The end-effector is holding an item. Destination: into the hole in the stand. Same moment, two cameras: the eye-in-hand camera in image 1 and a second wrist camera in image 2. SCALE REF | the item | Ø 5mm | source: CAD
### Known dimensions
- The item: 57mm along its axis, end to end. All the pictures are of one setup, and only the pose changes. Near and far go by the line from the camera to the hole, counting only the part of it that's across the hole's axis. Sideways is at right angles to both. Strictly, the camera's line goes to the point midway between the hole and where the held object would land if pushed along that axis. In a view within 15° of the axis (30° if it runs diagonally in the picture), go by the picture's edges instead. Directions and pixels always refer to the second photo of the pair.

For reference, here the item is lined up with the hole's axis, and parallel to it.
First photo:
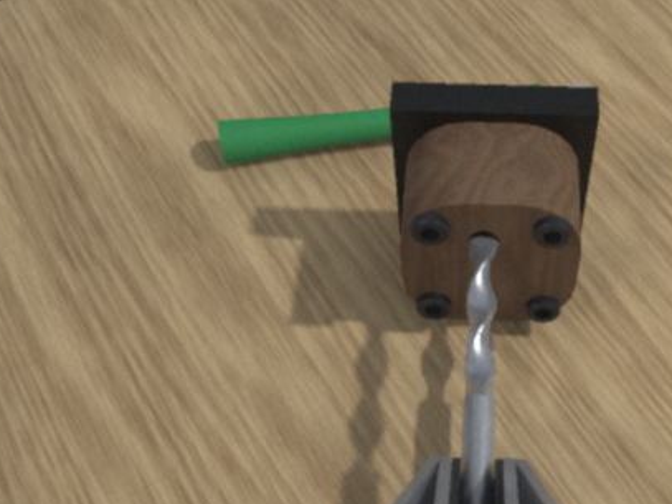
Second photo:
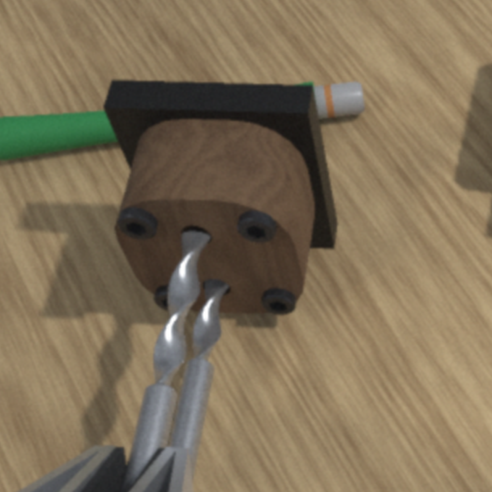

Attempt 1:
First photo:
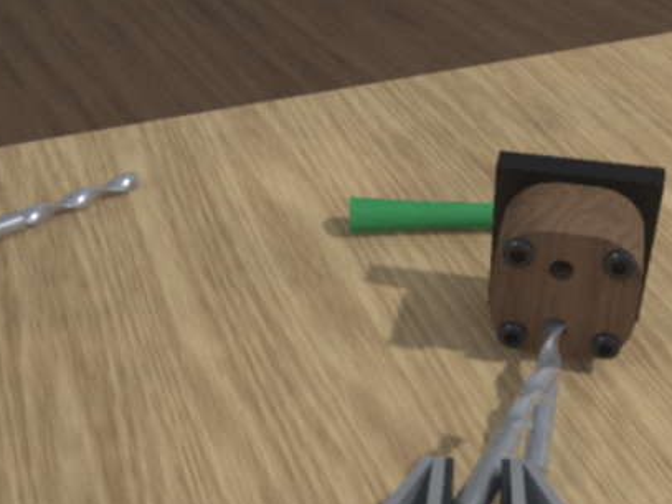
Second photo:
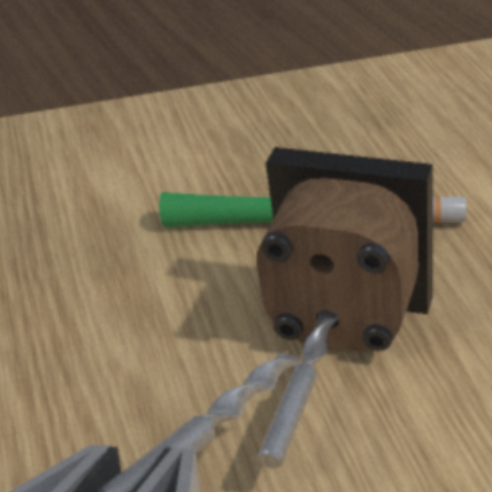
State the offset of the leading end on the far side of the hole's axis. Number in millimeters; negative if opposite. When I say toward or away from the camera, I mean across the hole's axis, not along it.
3
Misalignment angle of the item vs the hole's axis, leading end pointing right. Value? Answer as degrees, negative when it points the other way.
15
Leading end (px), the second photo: (288, 359)

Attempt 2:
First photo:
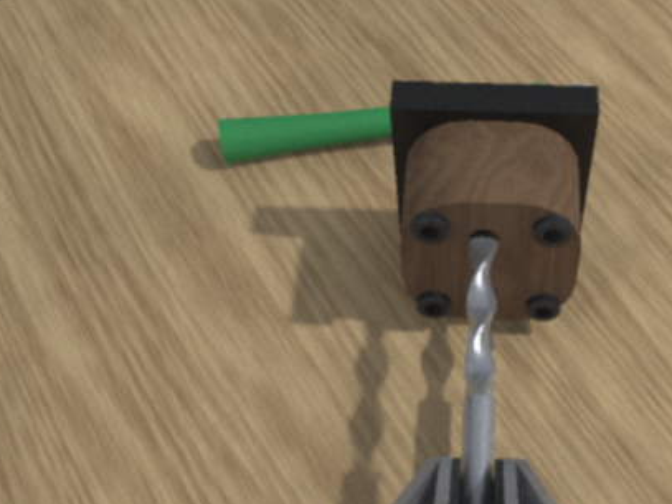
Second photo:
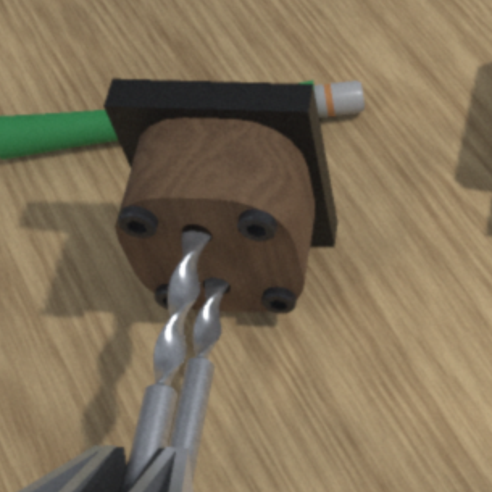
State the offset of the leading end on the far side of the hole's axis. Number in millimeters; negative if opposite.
0
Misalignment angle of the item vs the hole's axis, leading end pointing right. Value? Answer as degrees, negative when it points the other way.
0
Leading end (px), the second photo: (196, 236)

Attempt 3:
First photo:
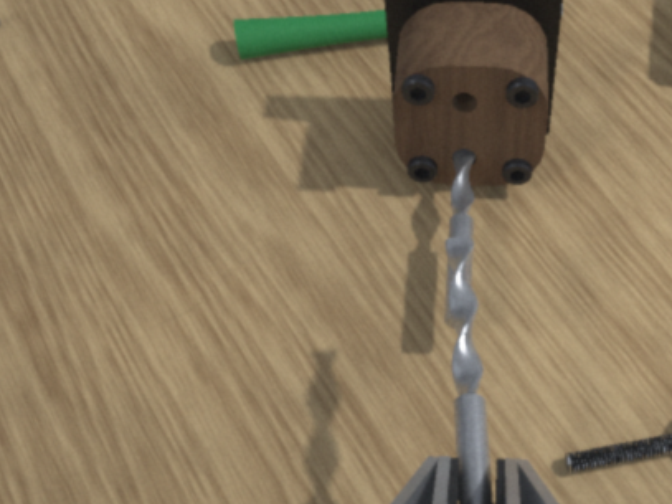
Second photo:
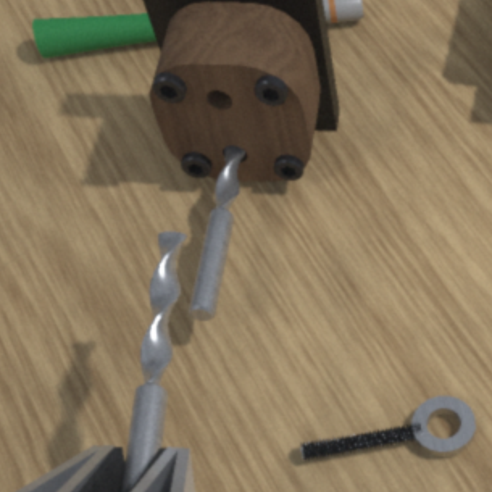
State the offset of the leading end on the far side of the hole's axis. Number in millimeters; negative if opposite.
-8
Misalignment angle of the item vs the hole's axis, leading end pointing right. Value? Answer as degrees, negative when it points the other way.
-4
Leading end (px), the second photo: (172, 235)
